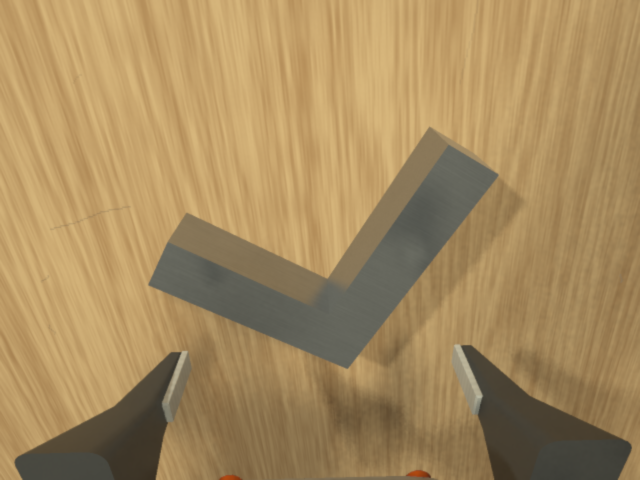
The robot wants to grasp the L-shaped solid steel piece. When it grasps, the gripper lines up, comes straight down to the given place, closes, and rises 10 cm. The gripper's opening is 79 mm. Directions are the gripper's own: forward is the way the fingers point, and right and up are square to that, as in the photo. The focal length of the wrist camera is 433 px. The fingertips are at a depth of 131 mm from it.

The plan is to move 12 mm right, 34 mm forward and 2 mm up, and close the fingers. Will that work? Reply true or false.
false

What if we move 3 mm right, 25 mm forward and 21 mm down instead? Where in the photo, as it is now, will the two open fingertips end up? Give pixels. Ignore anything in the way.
(224, 353) and (434, 348)

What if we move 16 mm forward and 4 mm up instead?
(201, 315) and (439, 309)

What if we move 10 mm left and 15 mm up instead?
(147, 320) and (424, 313)

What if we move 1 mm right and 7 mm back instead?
(189, 374) and (463, 368)

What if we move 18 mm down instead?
(199, 401) and (445, 395)
